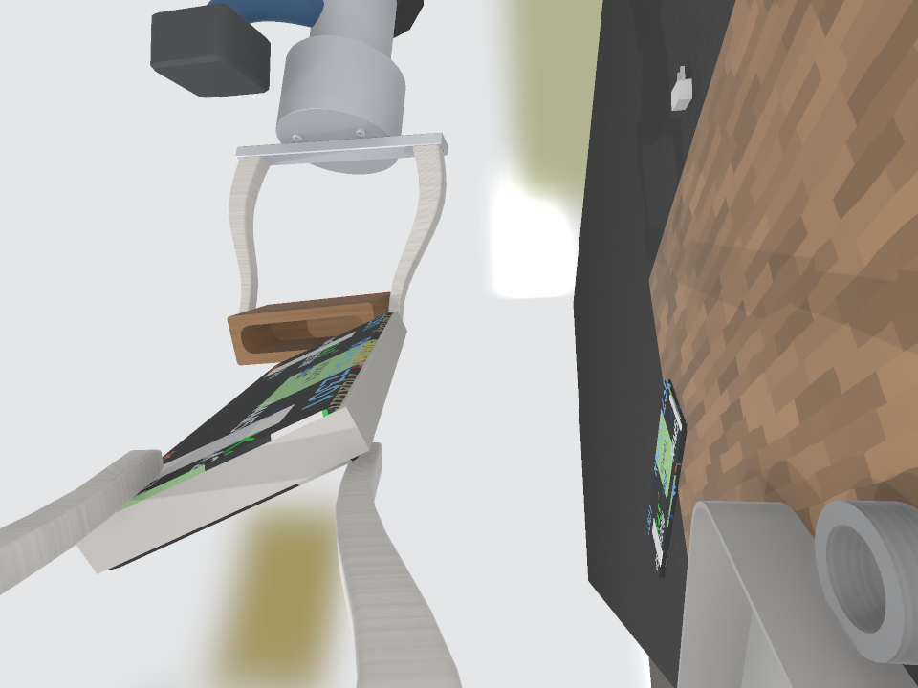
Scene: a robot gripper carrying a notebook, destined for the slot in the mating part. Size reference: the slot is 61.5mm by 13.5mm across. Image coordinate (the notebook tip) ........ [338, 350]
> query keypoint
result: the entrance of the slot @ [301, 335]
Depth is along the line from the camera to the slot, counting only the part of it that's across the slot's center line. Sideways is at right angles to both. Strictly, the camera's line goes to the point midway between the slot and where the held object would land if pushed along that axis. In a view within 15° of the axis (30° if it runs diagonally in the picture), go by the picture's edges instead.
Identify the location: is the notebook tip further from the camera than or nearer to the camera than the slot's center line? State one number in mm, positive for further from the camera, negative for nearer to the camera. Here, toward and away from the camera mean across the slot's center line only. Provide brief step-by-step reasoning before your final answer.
Tip at [338, 350], slot at [301, 335]
Gap along the axis ≈ 11.5 mm
Pushed straight in, it lands at [349, 343]
Its miss has a component of 37.6 px nearer to the camera
Scale that way ≈ 2.0 px/mm
Offset = 37.6 / 2.0 = 18.8 mm
=> -18.8

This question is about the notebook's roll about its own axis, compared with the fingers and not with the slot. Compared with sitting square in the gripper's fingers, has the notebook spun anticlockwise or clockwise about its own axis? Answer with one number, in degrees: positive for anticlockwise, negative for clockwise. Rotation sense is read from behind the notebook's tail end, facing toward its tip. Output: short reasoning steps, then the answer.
Across its tip, its midline runs from [332, 340] to [343, 360]
Square in the fingers, that would run from [337, 339] to [338, 361]
So it's rolled about 24° anticlockwise
=> 24

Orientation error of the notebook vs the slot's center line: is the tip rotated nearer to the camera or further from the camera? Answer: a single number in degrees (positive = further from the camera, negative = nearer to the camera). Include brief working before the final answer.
If it were straight, the notebook would be seen about 30° from end-on
It's seen about 17° from end-on
Its tail end leans 30 - 17 = 13° nearer to the camera, so its tip points further from the camera
=> 13

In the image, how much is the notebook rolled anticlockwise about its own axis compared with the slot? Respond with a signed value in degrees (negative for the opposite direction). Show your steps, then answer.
Across its tip, its midline runs from [332, 340] to [343, 360]
Matched to the slot, that would run from [336, 339] to [340, 361]
So it's rolled about 18° anticlockwise
=> 18

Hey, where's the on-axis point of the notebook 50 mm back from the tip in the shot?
[308, 385]

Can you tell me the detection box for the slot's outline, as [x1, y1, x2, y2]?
[238, 314, 367, 354]

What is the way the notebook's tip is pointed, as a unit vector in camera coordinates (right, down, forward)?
[-0.04, -0.20, 0.98]

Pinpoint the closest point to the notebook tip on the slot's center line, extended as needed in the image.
[288, 341]
